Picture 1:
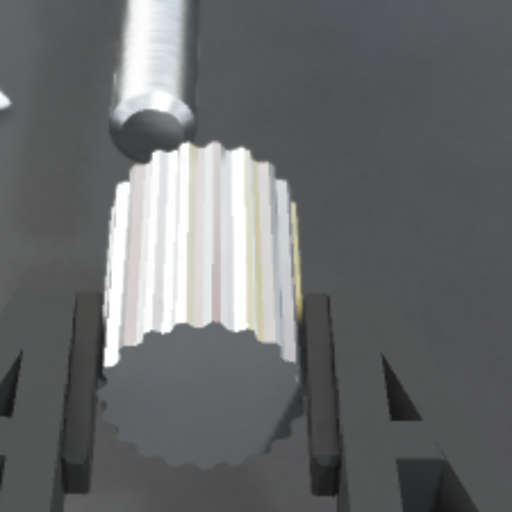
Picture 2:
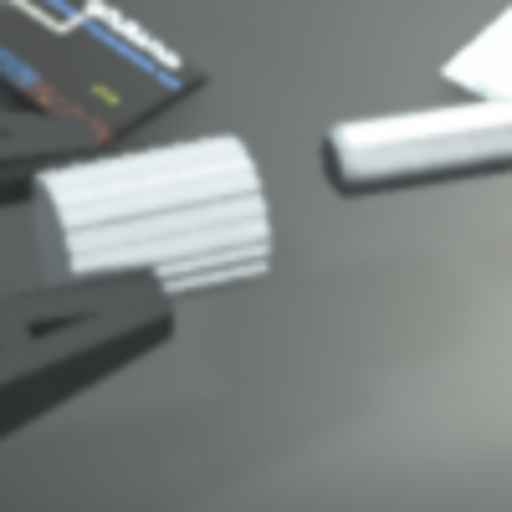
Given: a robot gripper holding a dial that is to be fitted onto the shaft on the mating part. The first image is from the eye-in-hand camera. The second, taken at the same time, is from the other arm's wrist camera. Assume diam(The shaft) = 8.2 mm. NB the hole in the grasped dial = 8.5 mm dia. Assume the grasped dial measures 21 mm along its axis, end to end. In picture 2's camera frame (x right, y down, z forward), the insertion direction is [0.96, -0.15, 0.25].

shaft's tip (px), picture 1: (152, 135)
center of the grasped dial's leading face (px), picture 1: (204, 214)
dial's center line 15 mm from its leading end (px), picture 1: (202, 339)
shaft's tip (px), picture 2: (331, 163)
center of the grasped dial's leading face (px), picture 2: (243, 209)
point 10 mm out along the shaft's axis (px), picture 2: (246, 176)
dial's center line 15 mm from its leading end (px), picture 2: (109, 237)
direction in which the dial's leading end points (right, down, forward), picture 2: [0.96, -0.19, 0.21]
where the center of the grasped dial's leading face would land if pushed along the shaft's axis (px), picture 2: (348, 192)
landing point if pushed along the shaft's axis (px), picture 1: (205, 134)
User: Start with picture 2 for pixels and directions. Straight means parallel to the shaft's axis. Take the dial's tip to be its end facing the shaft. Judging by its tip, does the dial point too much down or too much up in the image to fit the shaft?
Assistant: up
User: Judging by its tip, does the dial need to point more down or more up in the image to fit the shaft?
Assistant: down
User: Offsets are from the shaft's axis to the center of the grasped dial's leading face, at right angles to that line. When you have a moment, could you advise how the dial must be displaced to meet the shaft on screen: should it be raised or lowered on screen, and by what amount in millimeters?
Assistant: Raised, 3.4 mm
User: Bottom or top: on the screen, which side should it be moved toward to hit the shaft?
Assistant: top
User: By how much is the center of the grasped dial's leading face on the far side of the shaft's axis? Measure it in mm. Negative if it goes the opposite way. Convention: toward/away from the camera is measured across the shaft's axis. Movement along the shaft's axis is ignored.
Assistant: -3.5
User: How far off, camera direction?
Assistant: 3.5 mm too close to the camera.
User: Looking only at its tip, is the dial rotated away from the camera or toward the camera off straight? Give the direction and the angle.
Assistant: Toward the camera, 2°
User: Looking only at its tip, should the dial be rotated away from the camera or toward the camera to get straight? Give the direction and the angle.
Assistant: Away from the camera, 2°
